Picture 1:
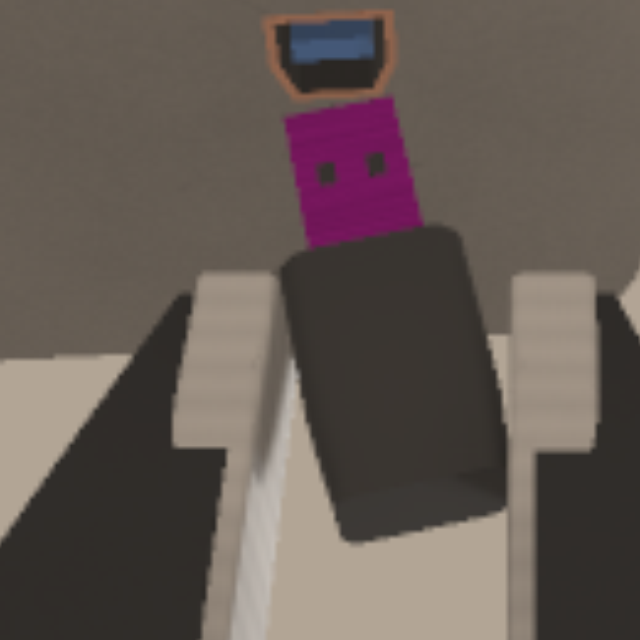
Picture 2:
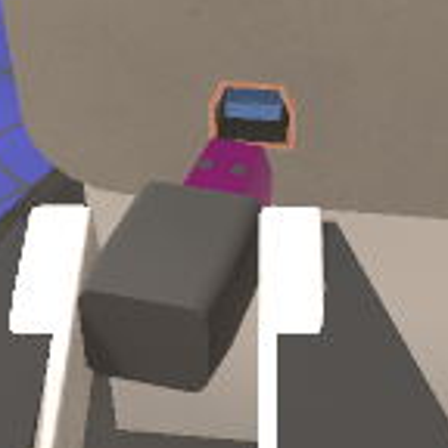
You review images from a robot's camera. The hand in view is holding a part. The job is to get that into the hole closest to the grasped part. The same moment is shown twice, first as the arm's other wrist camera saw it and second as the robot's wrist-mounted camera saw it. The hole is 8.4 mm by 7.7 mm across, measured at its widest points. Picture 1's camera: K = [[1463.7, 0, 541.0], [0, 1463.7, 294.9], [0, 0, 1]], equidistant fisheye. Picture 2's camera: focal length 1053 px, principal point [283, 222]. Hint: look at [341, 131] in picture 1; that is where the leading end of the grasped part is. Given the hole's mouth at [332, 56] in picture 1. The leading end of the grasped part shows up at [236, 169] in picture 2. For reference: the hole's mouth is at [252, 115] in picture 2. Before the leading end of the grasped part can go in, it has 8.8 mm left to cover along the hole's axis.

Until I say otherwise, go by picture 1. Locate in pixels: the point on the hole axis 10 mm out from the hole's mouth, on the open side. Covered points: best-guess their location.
[331, 150]
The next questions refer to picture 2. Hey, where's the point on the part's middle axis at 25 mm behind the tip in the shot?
[161, 309]
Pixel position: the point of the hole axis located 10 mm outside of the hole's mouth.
[242, 172]
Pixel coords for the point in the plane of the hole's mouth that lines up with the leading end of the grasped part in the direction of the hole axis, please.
[245, 119]
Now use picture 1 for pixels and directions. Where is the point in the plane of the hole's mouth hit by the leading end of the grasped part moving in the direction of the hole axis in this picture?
[341, 49]
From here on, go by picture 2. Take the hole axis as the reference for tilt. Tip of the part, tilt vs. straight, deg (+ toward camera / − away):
-8°
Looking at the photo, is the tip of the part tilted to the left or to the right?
To the right.
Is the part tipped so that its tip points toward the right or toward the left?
Its tip points toward the right.
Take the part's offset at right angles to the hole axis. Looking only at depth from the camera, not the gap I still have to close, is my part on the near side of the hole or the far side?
It's on the far side.
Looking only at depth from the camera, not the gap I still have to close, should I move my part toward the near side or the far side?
Toward the near side.
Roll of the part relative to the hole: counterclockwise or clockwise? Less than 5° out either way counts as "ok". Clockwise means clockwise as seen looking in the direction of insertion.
ok
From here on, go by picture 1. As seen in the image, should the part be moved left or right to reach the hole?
Left
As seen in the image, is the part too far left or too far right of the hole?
Too far right
